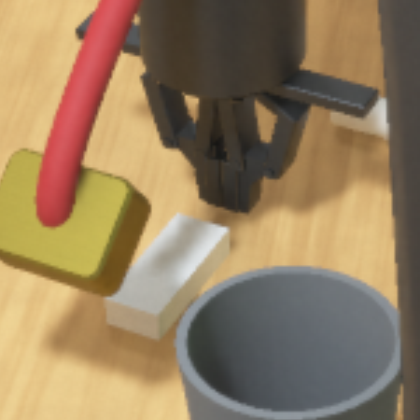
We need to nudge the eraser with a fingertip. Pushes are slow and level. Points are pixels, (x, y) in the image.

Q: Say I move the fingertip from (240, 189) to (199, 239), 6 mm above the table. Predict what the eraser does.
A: It slides along with almost no turn.
